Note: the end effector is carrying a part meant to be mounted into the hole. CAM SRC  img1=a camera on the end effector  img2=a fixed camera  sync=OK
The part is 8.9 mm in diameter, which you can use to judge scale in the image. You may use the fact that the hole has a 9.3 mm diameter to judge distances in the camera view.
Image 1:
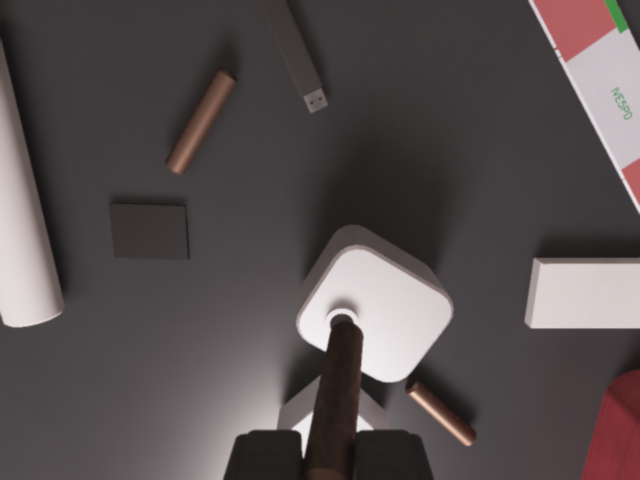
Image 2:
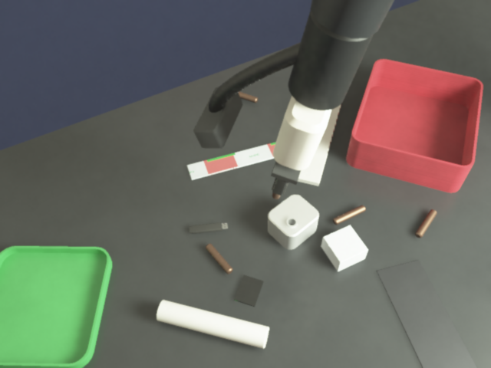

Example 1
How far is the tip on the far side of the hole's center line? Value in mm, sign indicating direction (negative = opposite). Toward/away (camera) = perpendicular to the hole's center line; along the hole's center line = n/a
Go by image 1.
-20.4

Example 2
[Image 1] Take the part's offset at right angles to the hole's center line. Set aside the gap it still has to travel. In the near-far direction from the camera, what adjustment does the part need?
Move it farther from the camera.

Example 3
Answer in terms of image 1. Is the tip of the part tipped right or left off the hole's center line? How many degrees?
Right, 7 degrees

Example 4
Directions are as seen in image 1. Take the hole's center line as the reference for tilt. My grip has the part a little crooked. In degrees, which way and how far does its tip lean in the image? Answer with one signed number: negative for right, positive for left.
-7°

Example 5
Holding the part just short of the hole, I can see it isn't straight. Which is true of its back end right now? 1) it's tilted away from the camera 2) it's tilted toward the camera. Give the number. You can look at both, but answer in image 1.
1

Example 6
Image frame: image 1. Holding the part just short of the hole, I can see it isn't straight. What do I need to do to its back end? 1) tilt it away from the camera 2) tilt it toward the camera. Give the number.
2
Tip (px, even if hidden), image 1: [346, 333]
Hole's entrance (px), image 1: [341, 324]
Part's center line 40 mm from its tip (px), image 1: [327, 471]
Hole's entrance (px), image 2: [291, 222]
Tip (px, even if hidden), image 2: [276, 196]
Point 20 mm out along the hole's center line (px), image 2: [293, 212]
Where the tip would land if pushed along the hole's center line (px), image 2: [274, 217]
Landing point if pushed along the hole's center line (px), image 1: [341, 273]
